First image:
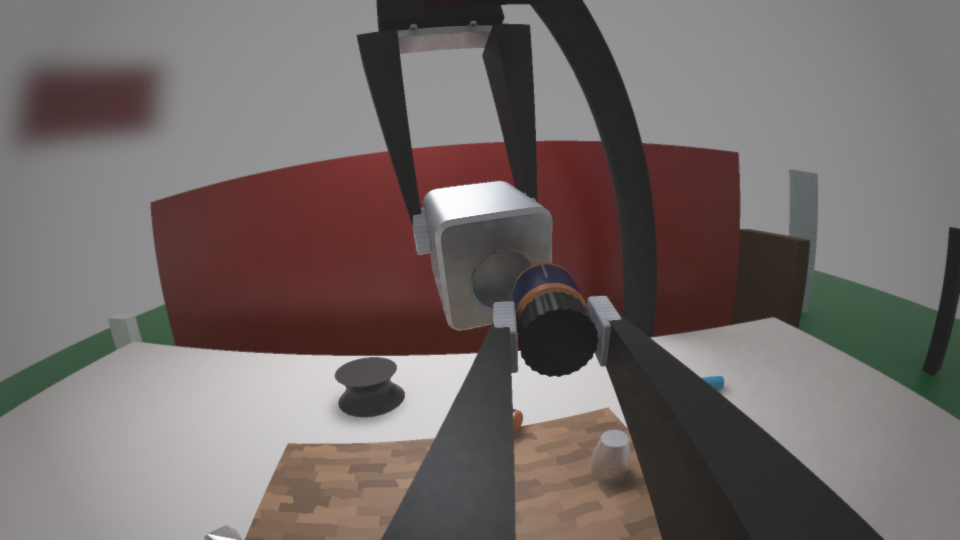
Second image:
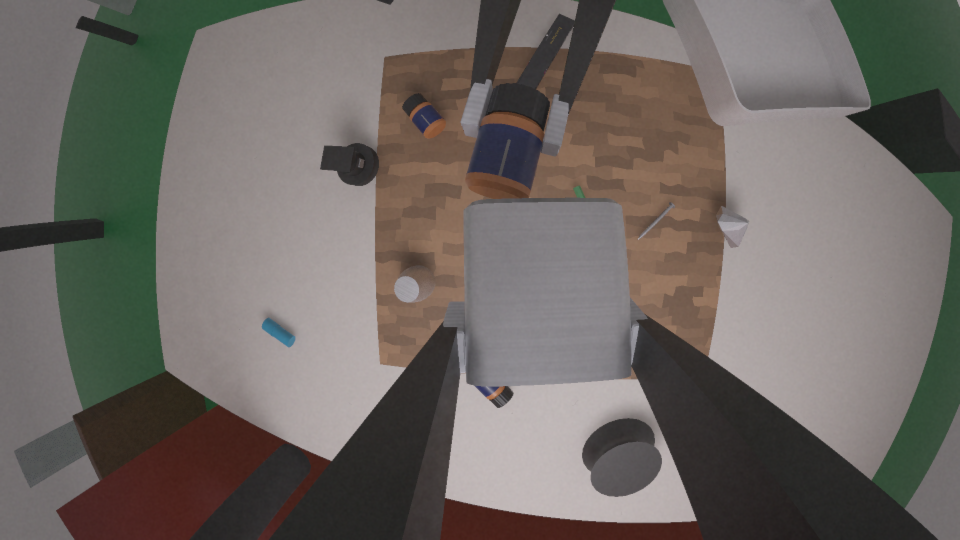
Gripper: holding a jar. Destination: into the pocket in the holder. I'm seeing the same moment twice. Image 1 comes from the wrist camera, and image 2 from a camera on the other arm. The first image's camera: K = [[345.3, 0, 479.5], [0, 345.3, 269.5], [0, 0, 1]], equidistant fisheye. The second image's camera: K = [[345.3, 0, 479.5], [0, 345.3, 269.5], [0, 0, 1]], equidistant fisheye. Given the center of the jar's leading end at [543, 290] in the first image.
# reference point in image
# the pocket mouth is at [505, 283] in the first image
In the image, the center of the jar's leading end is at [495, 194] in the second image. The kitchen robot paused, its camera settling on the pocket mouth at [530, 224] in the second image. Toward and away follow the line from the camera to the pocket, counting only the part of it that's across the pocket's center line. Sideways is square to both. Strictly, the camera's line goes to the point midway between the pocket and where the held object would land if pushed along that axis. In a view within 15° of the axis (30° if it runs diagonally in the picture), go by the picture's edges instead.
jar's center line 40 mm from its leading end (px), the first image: [558, 342]
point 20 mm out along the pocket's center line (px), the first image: [521, 308]
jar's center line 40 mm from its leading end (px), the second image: [520, 101]
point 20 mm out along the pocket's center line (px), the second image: [526, 174]
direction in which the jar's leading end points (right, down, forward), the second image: [-0.26, 0.97, 0.04]
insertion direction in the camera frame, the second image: [0.02, 0.99, -0.13]
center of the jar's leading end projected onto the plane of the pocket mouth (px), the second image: [496, 224]
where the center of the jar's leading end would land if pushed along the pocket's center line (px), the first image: [532, 277]
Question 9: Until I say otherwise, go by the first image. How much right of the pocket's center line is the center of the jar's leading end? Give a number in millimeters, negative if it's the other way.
10.8
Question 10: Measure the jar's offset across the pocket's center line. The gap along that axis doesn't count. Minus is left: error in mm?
10.8 mm
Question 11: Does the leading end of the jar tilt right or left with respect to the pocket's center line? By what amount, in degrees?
right, 10°
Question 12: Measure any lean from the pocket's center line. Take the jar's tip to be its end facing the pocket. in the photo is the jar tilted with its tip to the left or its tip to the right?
right
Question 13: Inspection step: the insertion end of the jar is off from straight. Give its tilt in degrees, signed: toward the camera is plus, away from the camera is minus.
-16°
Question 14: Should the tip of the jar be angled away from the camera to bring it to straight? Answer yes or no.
no
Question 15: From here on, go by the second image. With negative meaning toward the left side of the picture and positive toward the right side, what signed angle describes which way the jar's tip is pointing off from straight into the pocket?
-17°
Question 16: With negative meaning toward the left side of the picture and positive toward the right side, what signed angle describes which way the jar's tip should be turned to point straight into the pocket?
+17°
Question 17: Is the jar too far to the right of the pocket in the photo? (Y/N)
N
